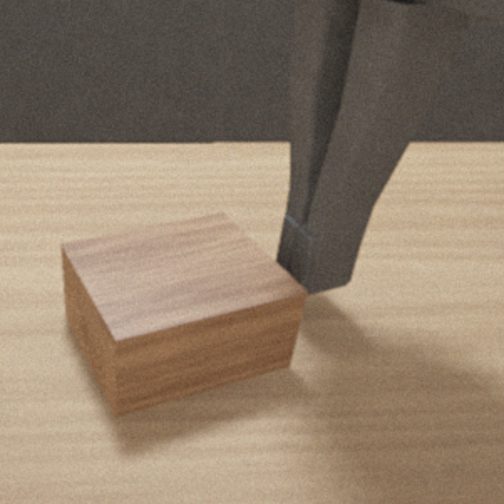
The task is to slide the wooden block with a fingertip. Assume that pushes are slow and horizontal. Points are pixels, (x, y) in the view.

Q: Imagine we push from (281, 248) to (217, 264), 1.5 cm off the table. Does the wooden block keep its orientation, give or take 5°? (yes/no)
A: no
